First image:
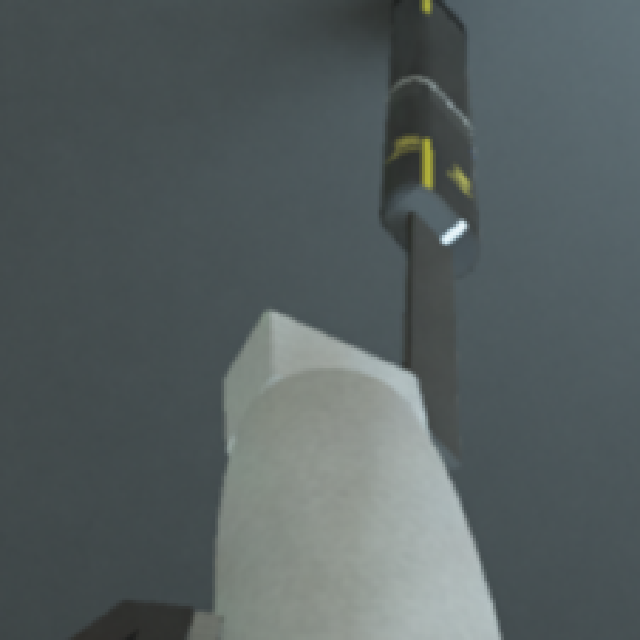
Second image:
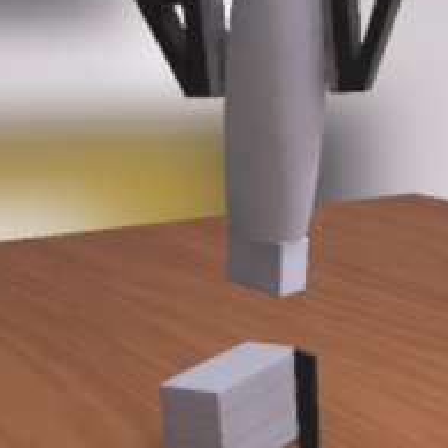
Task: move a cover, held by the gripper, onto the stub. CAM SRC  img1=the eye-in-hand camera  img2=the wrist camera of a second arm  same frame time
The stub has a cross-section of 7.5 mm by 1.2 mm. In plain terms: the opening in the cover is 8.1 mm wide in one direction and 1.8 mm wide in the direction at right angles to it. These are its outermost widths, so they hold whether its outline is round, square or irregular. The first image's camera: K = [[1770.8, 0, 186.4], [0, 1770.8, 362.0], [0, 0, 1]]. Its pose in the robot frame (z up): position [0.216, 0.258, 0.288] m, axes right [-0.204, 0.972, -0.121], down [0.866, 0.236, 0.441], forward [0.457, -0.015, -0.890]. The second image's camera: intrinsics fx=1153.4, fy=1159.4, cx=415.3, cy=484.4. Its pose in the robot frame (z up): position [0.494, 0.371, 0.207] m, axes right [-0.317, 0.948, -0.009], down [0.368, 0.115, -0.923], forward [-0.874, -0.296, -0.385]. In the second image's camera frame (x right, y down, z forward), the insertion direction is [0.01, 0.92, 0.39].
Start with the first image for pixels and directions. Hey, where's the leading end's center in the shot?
(319, 379)
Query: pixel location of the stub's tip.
(430, 440)
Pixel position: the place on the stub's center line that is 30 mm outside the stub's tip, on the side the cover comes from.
(431, 627)
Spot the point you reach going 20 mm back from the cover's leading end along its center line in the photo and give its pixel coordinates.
(338, 515)
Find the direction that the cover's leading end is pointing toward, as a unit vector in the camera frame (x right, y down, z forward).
[-0.01, -0.50, 0.86]
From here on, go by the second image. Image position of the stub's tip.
(304, 351)
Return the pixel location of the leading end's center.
(265, 284)
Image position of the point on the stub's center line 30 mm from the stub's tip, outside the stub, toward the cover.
(297, 196)
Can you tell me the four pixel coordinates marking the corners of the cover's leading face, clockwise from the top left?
(224, 279), (251, 271), (305, 290), (279, 298)
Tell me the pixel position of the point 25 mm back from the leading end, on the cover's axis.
(271, 160)
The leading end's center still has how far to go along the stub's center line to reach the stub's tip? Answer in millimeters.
10.7 mm
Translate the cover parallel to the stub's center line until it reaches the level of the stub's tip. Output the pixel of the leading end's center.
(268, 335)
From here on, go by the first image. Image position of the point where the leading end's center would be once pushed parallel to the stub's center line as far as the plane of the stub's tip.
(325, 325)
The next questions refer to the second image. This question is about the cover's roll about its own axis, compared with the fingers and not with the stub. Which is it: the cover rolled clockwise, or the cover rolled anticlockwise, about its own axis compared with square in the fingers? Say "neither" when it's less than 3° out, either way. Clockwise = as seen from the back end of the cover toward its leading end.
Clockwise
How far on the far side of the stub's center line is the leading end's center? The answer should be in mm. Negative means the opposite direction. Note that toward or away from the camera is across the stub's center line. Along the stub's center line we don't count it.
13.1
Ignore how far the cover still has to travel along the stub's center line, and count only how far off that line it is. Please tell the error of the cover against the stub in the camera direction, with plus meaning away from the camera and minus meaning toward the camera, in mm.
+13.1 mm
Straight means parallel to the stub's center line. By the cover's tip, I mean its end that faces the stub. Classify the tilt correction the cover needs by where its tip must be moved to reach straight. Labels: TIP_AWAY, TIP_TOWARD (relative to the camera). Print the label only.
TIP_TOWARD
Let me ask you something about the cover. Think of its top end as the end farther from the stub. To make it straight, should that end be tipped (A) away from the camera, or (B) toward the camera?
A
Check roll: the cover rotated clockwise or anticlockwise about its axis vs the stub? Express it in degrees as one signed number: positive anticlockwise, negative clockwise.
18
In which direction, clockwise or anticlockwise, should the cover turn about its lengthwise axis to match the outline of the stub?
Clockwise
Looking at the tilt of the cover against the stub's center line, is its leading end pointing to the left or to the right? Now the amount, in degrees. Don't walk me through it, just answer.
6° left
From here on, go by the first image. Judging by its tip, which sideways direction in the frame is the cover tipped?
Left
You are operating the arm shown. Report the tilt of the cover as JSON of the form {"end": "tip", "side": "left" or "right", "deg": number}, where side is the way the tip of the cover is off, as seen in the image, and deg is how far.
{"end": "tip", "side": "left", "deg": 7}
